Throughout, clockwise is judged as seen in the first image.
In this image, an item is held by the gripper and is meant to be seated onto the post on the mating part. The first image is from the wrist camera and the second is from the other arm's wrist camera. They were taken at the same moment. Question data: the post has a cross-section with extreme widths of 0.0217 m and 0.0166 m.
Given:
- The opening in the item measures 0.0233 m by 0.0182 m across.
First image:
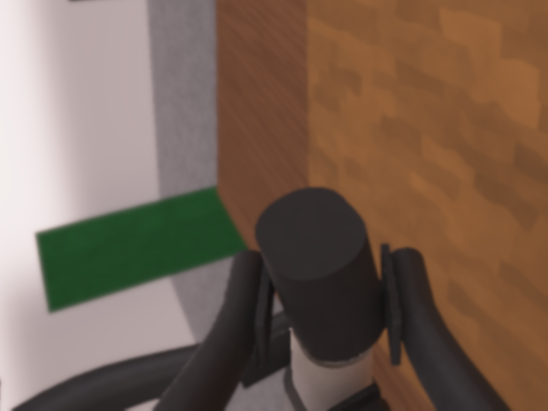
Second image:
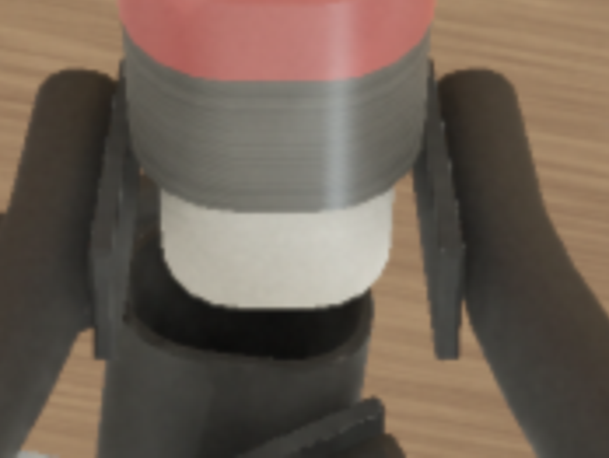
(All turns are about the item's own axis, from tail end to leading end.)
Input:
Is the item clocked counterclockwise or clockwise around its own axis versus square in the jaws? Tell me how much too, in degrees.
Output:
counterclockwise, 29°
